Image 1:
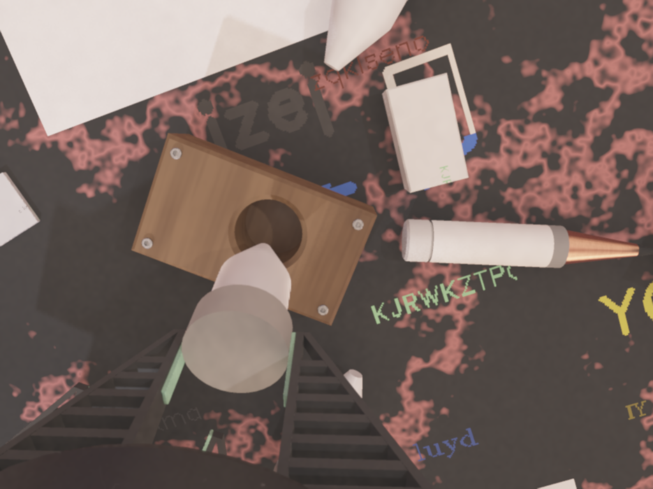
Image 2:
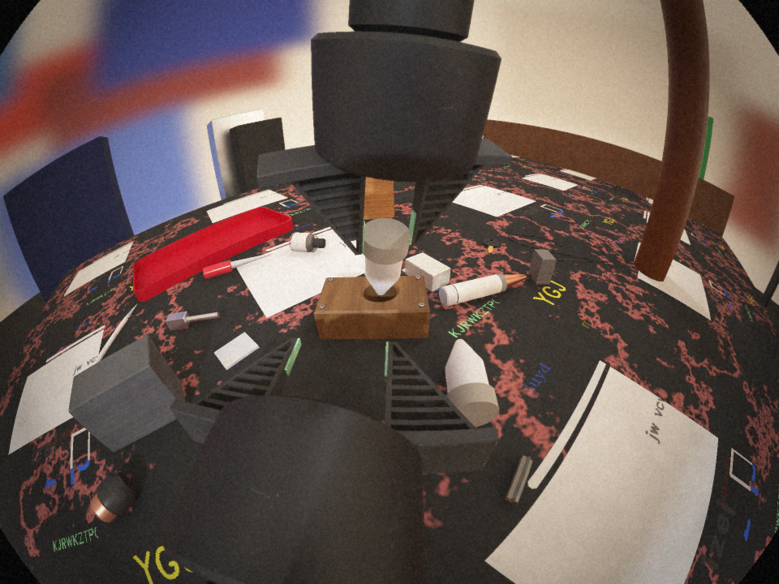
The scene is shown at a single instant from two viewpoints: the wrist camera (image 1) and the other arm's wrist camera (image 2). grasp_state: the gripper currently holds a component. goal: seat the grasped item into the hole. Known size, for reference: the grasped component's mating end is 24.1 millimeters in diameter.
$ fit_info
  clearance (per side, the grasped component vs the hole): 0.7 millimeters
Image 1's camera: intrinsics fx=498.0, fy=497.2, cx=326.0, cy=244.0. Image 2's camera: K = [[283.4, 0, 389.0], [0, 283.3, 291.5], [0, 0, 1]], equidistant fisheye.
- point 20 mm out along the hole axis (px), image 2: (378, 267)
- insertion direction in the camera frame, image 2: [0.03, 0.81, 0.58]
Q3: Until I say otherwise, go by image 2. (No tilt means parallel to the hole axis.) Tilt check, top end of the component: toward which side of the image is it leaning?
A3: Right
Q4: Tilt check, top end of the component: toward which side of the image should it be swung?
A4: Left
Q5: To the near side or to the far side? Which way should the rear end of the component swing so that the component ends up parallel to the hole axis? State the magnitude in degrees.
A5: far side, 17 degrees
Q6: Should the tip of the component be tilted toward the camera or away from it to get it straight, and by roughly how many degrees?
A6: Toward the camera, 17°
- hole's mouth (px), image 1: (267, 234)
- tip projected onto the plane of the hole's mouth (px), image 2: (380, 294)
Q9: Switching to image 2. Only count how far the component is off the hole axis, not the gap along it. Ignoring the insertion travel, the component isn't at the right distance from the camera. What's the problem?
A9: It's too close to the camera.
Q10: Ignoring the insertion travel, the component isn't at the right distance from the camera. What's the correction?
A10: Move it farther from the camera.
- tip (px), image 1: (263, 250)
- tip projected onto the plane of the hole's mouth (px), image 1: (264, 248)
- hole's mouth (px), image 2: (380, 290)
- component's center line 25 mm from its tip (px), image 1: (253, 288)
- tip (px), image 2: (380, 292)
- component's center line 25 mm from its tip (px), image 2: (382, 268)
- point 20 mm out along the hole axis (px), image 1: (259, 245)
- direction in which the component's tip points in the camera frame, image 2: [-0.08, 0.62, 0.78]
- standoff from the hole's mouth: 2 mm
